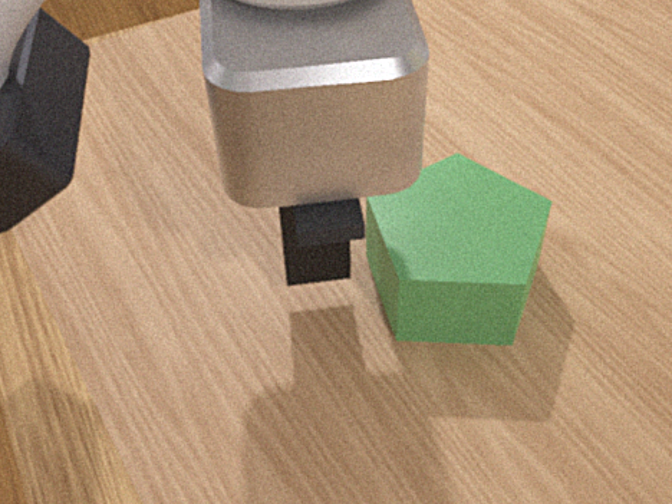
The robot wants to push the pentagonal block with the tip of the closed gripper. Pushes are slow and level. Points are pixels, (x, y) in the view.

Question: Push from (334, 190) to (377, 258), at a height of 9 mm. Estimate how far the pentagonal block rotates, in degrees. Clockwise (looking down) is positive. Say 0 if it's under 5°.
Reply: -17
